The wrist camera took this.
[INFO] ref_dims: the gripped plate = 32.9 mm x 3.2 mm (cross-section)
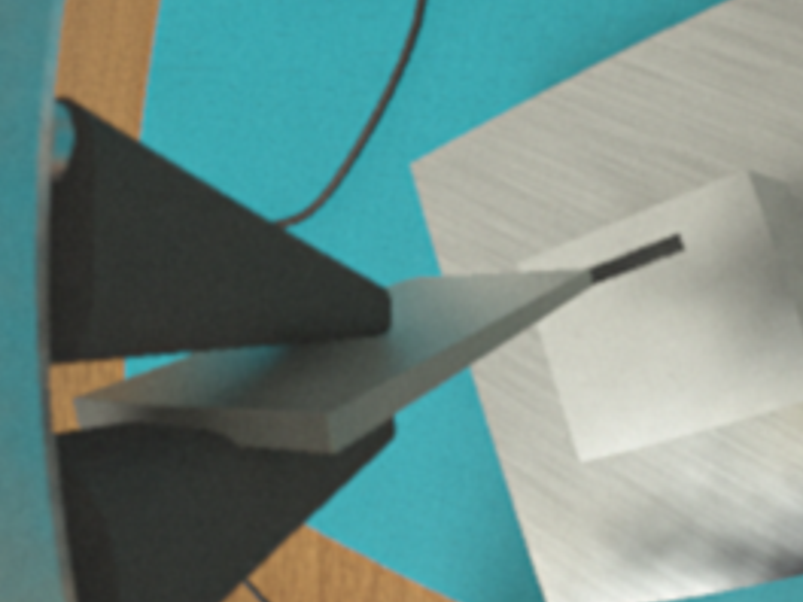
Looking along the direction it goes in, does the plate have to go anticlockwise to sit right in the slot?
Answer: Yes

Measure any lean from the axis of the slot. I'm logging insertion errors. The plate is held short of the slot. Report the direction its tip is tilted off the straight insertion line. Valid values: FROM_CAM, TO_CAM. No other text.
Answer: FROM_CAM

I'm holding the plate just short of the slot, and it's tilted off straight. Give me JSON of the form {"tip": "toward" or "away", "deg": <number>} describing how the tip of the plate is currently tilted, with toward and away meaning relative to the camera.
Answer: {"tip": "away", "deg": 10.7}

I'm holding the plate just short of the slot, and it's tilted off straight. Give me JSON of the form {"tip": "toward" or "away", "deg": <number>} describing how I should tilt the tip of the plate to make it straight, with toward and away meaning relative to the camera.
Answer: {"tip": "toward", "deg": 10.7}

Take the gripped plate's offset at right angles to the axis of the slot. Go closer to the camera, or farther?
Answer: Closer.

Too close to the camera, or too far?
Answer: Too far.

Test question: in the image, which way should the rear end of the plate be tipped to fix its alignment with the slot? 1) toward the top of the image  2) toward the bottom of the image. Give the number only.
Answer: 1
